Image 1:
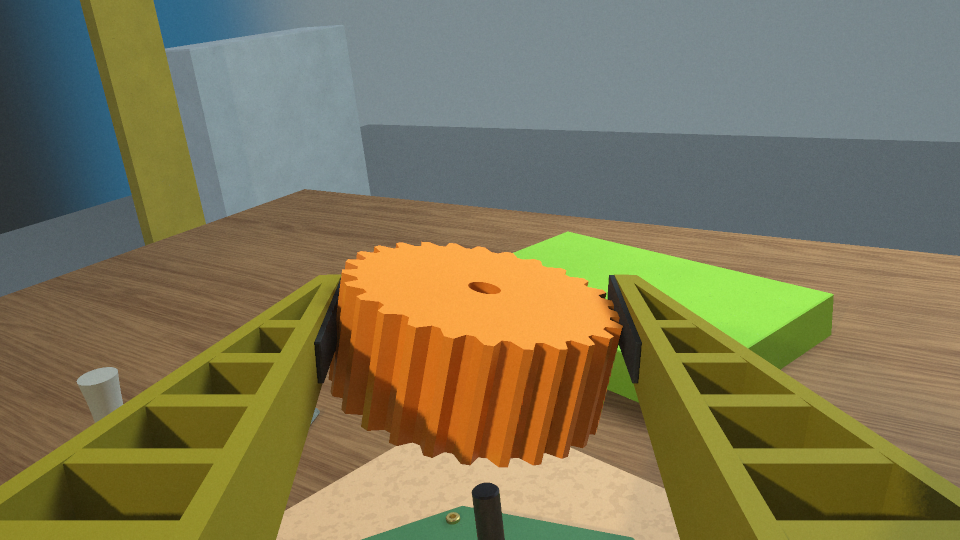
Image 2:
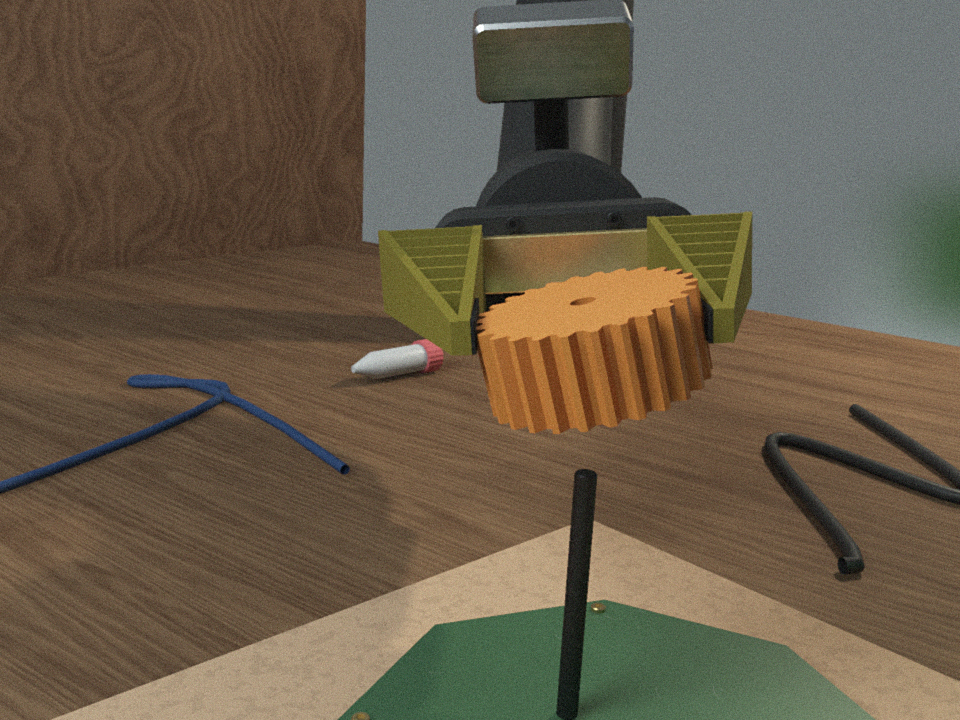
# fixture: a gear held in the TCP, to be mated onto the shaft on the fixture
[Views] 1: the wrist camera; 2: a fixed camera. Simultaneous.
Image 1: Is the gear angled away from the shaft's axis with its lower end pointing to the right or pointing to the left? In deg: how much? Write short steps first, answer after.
Lower end at (465, 390)
20 mm back along its center line: (482, 296)
If it were straight, that would be at (453, 297)
The difference has a component of 29.2 px to the right
At about 5.31 px/mm, that's 29.2 / 5.31 = 5.5 mm
Its upper end leans asin(5.5 / 20) = 16° that way, so its lower end points to the left
Answer: Left, 16°
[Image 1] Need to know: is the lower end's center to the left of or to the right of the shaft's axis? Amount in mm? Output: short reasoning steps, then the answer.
Lower end at (465, 390), shaft at (485, 489)
Gap along the axis ≈ 22.5 mm
Pushed straight on, it lands at (476, 485)
Its miss has a component of 7.9 px to the left
Scale that way ≈ 4.85 px/mm
Offset = 7.9 / 4.85 = 1.6 mm
Answer: Left, 1.6 mm
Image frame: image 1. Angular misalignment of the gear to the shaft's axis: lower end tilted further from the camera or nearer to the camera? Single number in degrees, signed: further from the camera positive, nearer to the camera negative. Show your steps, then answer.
If it were straight, the gear would be seen about 61° from end-on
It's seen about 63° from end-on
Its upper end leans 63 - 61 = 2° further from the camera, so its lower end points nearer to the camera
Answer: -2
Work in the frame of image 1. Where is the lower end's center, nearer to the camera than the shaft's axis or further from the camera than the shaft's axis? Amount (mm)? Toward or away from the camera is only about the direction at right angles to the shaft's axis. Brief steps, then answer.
Image 1: lower end at (465, 390), shaft at (485, 489)
Image 2: lower end at (600, 387), shaft at (586, 472)
Let g be the gap along the axis, d the offset away from image 1's camera, and s the offset to the right in image 1
s ≈ -1.6 mm
In image 1 it looks 19.2 mm out along the axis: 0.81 g + 0.59 d = 19.2
In image 2 it looks 20.6 mm out along the axis: 0.93 g - 0.35 d - 0.06 s = 20.6
Solving: g = 22.6 mm, d = 1.5 mm
Answer: Further, 1.5 mm
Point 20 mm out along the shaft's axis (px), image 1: (475, 404)
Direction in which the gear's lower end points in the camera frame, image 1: [-0.17, 0.93, 0.32]
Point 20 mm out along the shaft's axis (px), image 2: (592, 395)
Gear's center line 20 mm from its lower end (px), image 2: (584, 308)
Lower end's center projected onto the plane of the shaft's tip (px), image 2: (593, 475)
